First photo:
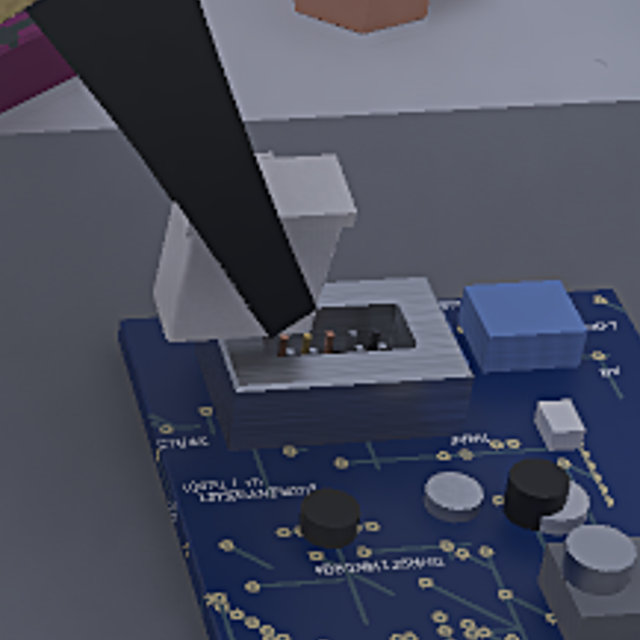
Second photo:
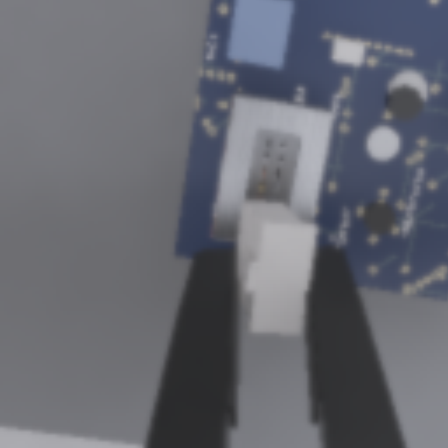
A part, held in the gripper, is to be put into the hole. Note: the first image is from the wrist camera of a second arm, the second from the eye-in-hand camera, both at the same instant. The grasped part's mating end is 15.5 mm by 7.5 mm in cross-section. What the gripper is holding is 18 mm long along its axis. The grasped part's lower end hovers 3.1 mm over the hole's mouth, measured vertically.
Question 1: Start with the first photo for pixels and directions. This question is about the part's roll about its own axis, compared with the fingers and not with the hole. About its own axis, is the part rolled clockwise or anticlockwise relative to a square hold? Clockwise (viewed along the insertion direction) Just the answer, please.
clockwise
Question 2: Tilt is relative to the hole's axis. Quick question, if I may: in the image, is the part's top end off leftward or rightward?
It is off 5° rightward.
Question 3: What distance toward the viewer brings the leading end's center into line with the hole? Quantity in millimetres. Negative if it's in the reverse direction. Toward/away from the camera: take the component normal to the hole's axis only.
-3.5
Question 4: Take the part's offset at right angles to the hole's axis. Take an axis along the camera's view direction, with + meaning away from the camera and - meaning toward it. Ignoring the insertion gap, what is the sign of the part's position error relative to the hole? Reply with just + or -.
-
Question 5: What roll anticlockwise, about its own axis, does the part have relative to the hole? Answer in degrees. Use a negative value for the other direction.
+2
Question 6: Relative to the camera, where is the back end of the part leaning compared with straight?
Toward the camera
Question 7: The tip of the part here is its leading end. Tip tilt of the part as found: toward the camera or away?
As found, the tip is tilted 10° away from the camera.
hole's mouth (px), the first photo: x=335, y=329
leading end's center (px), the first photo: x=231, y=312
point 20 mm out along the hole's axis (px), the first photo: x=359, y=172
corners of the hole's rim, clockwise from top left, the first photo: x=252, y=311, x=398, y=302, x=419, y=348, x=270, y=358
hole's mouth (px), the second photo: x=271, y=177
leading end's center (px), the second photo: x=258, y=245
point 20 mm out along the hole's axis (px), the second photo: x=272, y=204
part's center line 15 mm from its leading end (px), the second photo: x=277, y=272
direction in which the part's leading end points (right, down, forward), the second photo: [-0.26, -0.29, 0.92]
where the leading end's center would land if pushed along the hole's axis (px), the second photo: x=259, y=240
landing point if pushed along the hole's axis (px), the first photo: x=228, y=335
